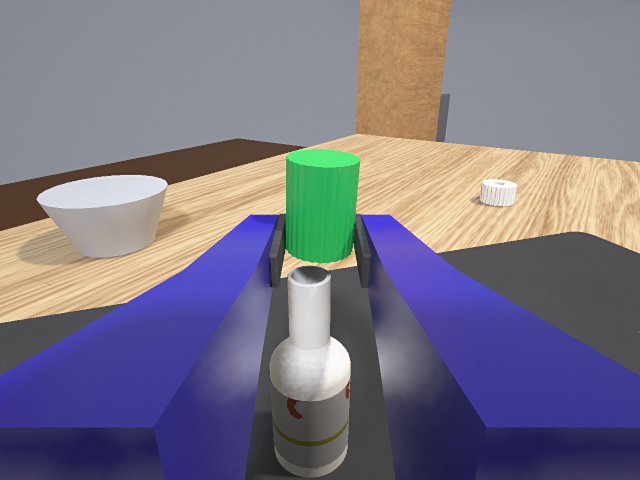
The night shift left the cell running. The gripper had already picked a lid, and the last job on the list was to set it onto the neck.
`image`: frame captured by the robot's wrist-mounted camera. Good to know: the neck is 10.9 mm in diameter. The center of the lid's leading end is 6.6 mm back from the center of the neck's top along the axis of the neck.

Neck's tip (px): [309, 275]
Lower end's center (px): [319, 247]
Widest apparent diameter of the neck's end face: 43 px
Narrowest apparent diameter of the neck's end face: 21 px
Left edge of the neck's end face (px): [287, 275]
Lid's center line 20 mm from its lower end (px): [322, 168]
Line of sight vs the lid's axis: 64°
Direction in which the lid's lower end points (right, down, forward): [-0.04, 0.90, 0.43]
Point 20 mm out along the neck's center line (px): [308, 198]
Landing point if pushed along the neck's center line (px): [319, 270]
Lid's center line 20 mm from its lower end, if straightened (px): [319, 167]
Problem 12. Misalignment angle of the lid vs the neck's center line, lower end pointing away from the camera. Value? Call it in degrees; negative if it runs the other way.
2
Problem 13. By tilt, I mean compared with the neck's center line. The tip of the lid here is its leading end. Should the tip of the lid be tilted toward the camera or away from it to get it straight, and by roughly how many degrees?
Toward the camera, 2°
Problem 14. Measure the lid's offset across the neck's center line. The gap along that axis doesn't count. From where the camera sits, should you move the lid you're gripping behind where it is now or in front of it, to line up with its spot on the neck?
In front
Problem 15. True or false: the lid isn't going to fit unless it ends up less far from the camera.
True
